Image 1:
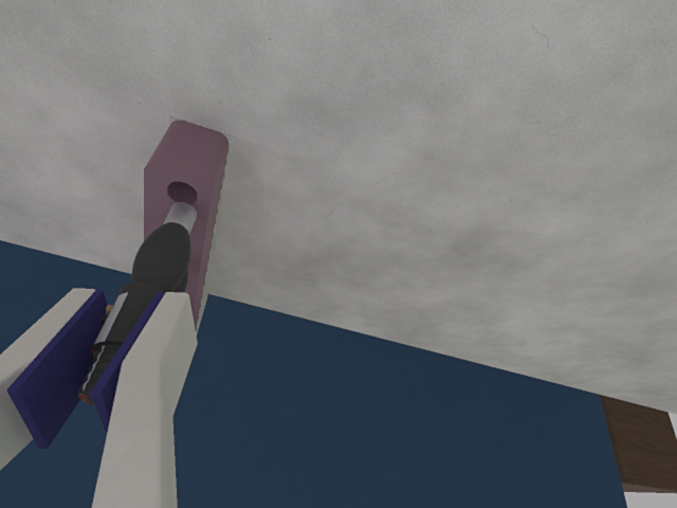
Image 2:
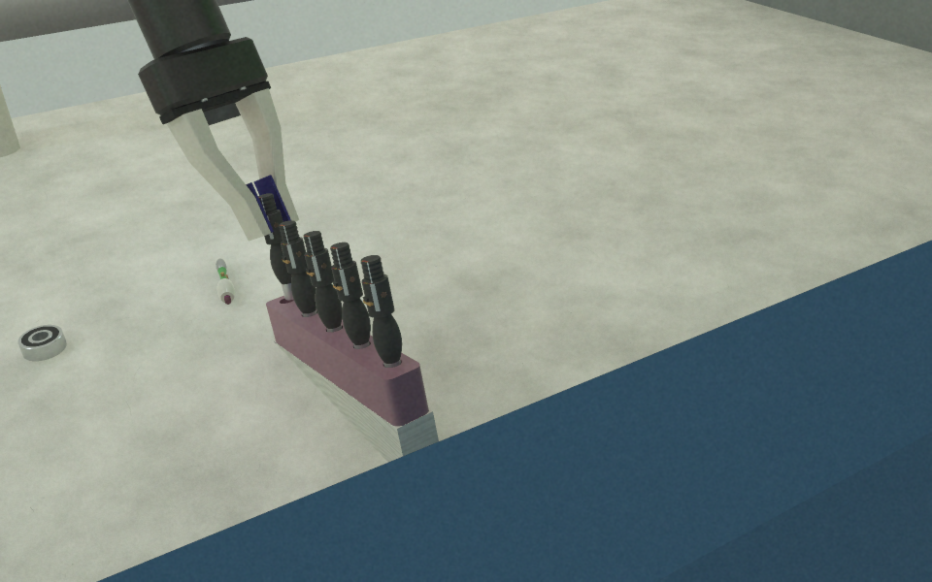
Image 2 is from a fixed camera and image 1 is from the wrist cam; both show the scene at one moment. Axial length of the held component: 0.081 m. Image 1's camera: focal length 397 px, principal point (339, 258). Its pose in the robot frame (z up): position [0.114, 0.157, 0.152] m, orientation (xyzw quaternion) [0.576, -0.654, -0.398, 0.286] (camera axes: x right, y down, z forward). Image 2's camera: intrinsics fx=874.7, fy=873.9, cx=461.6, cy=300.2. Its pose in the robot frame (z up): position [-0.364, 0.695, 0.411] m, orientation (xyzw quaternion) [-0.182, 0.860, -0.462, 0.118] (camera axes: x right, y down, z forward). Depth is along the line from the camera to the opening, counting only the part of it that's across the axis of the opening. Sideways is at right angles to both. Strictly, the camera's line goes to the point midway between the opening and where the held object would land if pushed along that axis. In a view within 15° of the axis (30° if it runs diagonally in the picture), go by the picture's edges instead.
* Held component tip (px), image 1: (184, 211)
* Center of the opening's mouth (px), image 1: (182, 193)
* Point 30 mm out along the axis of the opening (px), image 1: (158, 246)
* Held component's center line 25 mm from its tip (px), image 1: (165, 254)
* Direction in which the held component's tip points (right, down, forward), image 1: [0.00, -0.71, 0.71]
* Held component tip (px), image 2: (292, 297)
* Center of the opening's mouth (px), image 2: (287, 300)
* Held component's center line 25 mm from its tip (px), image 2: (283, 266)
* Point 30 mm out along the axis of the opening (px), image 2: (277, 263)
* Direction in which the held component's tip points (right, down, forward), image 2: [0.18, 0.92, 0.36]
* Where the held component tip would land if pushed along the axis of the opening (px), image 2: (293, 301)
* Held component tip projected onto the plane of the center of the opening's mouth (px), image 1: (186, 206)
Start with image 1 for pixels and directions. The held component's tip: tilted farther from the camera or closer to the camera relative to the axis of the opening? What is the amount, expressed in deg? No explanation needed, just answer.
2° farther
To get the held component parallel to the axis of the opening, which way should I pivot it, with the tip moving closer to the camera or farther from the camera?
Closer
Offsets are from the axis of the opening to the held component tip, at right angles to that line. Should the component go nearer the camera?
Yes
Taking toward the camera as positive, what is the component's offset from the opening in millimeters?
-6 mm
